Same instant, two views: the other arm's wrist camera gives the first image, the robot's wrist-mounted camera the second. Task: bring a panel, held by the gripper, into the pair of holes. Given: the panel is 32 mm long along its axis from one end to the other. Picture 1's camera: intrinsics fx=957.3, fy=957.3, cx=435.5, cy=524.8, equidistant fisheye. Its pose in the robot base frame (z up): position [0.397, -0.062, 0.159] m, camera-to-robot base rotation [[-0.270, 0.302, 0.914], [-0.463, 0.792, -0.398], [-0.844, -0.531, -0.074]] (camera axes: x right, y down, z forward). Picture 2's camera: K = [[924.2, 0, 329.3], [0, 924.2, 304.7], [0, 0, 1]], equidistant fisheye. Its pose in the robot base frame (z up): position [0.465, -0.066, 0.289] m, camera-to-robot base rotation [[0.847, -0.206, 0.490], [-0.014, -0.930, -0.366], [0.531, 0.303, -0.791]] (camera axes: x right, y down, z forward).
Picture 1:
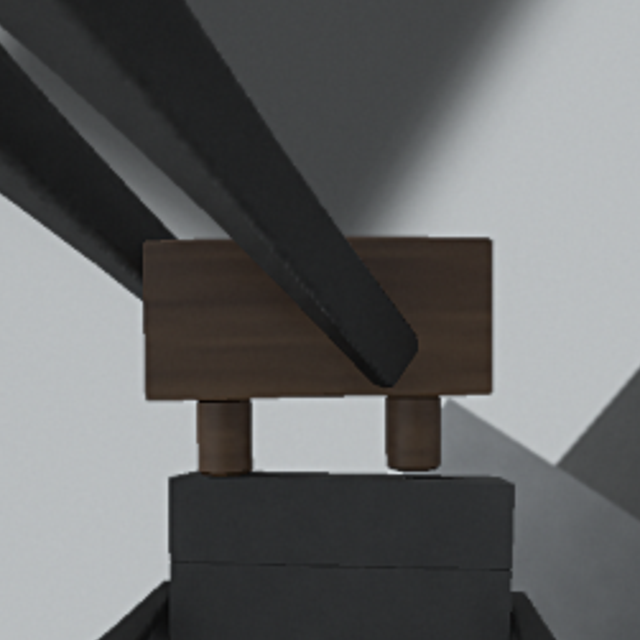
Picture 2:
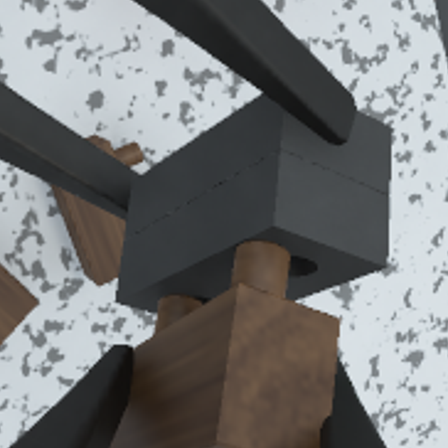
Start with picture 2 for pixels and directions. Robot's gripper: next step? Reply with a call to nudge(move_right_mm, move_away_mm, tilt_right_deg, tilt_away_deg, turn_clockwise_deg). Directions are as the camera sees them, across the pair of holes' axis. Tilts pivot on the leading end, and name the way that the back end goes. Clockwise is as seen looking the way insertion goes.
nudge(3.1, 5.7, 3, 4, 5)
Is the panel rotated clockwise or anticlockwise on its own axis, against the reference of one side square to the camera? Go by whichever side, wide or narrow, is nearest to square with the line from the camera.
Clockwise
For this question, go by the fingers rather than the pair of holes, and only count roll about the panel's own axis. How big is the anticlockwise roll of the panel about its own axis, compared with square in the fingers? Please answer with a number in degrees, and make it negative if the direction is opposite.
-32
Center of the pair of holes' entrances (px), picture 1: (344, 476)
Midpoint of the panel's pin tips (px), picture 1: (319, 470)
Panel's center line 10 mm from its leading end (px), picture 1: (318, 399)
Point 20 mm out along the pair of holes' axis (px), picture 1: (347, 338)
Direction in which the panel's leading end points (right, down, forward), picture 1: [0.00, 0.98, 0.18]
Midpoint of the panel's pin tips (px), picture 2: (220, 278)
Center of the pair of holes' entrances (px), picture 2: (239, 286)
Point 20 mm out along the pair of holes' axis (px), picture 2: (228, 409)
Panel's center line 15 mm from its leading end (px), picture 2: (205, 370)
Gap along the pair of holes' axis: 0.001 m
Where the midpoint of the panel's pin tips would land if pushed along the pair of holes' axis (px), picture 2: (220, 272)
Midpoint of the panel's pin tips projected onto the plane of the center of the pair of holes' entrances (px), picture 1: (319, 477)
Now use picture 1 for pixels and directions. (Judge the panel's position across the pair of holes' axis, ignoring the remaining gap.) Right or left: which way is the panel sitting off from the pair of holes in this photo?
left
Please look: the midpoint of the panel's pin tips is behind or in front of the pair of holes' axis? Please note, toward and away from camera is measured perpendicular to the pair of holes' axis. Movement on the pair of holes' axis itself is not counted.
In front
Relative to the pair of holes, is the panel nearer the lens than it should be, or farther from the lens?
Nearer
